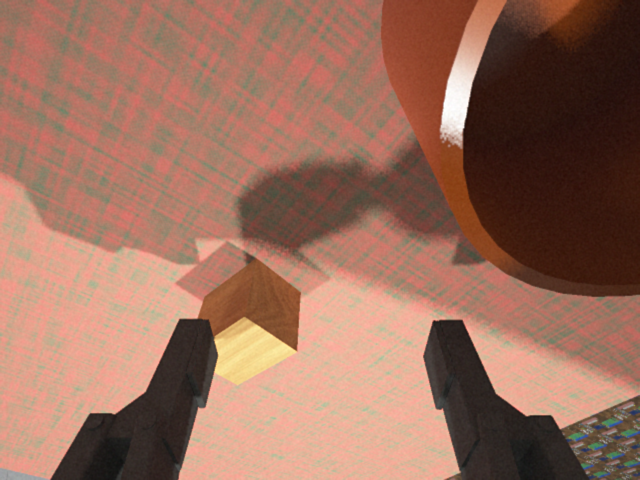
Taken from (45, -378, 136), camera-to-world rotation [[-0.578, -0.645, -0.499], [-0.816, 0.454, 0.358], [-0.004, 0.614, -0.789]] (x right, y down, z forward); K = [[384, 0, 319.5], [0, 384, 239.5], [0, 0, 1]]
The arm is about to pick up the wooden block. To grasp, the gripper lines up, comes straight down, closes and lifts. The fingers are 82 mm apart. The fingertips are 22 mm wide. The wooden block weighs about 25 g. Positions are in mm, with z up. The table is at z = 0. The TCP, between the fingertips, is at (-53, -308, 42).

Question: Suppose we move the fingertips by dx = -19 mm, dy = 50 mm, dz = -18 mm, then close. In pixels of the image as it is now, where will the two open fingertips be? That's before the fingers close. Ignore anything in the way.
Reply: (177, 365) and (343, 365)

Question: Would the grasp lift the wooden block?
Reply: No.
